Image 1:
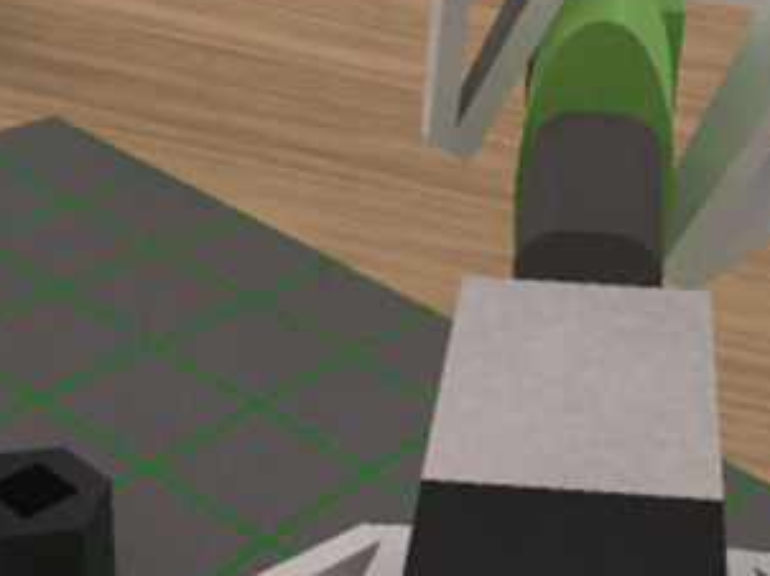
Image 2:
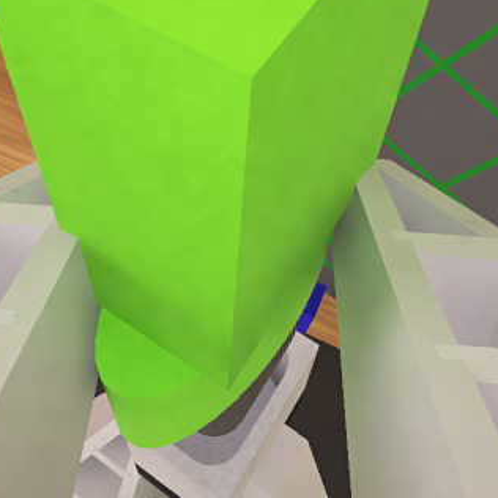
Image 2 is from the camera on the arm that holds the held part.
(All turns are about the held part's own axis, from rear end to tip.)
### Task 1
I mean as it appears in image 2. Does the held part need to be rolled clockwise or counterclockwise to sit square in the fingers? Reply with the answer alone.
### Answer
counterclockwise
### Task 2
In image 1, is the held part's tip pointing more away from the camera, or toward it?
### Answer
toward
